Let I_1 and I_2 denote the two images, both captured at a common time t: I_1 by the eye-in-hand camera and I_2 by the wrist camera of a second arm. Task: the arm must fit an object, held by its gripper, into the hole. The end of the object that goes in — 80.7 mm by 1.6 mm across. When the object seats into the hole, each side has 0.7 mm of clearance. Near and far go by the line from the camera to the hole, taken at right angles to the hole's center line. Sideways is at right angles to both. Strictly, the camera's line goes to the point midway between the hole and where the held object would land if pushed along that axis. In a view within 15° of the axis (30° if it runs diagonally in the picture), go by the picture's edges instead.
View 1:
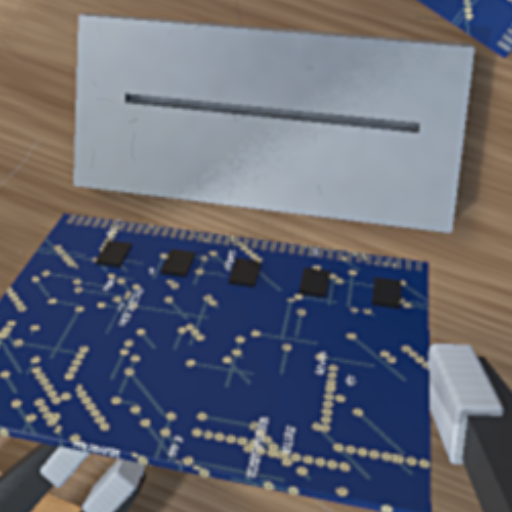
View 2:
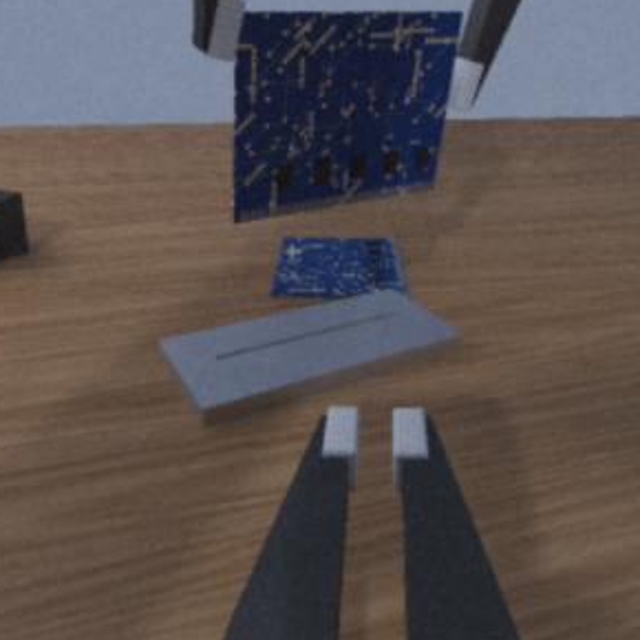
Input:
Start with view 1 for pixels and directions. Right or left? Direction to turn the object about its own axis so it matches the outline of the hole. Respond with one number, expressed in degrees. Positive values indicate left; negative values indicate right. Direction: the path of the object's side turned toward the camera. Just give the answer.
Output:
-0.9

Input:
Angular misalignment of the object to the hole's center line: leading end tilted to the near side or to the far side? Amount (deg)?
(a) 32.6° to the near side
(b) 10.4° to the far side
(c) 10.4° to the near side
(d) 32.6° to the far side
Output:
c

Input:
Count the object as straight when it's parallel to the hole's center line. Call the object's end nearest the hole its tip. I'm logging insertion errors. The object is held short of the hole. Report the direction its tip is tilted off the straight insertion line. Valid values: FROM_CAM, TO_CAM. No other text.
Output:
TO_CAM

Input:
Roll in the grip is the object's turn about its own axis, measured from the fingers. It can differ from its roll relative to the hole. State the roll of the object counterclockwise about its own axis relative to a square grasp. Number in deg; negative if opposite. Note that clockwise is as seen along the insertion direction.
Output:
0.5

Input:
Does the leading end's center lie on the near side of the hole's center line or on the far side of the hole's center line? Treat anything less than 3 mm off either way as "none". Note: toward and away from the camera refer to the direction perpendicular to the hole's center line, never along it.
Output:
Far side

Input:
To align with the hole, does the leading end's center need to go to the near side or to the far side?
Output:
Near side
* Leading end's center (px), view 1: (236, 238)
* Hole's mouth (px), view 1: (267, 112)
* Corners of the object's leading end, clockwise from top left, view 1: (71, 213), (419, 260), (418, 266), (71, 219)
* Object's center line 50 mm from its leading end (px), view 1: (181, 392)
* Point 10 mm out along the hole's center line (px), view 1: (262, 120)
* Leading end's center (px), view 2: (341, 204)
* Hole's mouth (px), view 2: (315, 333)
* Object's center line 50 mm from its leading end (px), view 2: (355, 63)
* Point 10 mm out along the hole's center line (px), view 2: (316, 310)
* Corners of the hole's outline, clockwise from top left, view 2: (216, 356), (397, 311), (401, 313), (218, 359)
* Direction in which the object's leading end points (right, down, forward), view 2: [-0.11, 0.88, 0.46]
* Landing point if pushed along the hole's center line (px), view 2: (337, 349)
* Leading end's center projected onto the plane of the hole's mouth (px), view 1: (267, 165)

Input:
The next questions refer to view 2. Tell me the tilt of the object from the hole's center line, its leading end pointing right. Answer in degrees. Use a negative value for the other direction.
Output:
-3.6

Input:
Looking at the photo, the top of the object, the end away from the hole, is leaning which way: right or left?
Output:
right
